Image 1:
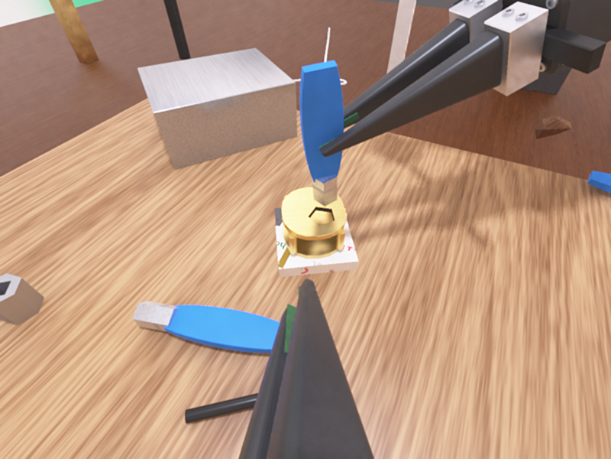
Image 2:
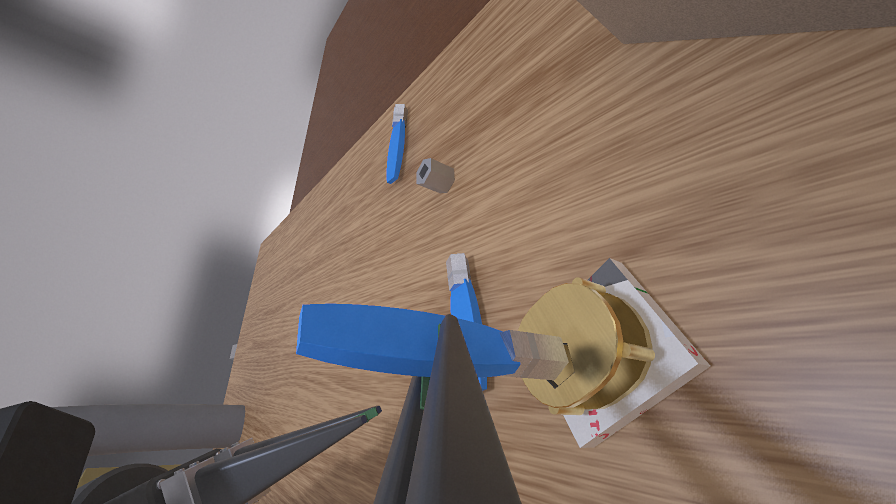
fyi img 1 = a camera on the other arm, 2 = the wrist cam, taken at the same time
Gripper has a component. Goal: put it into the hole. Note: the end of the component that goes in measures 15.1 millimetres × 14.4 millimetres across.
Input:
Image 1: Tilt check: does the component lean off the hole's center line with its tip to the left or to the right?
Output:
Right

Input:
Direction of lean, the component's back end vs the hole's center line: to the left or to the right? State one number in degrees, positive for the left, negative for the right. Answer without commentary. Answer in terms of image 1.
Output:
+4

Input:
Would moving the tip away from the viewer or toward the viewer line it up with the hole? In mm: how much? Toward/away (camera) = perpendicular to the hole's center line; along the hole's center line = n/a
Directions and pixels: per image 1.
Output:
7.1 mm toward

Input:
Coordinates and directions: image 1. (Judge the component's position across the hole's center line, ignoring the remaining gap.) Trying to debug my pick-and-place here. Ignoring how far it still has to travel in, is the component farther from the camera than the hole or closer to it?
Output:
Farther

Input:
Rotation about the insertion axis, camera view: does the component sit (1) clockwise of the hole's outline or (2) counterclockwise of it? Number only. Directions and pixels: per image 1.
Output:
2

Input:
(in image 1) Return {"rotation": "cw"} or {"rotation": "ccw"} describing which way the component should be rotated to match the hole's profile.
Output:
{"rotation": "cw"}

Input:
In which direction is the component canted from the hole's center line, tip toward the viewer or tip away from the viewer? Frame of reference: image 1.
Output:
Away

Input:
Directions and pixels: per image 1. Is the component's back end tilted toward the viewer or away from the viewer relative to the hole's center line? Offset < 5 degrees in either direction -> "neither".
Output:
Toward
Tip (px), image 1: [325, 197]
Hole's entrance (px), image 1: [321, 215]
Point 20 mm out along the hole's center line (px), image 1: [322, 192]
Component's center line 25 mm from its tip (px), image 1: [324, 170]
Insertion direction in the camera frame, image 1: [0.01, 0.68, 0.73]
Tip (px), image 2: [554, 357]
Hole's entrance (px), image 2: [555, 363]
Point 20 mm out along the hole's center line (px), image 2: [518, 358]
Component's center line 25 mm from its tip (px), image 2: [494, 350]
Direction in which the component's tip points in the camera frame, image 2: [0.89, 0.20, 0.41]
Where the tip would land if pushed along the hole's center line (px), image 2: [570, 359]
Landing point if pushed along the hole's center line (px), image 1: [324, 208]

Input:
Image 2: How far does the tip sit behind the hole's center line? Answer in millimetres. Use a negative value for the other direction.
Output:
-7.0

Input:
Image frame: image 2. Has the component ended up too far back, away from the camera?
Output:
No
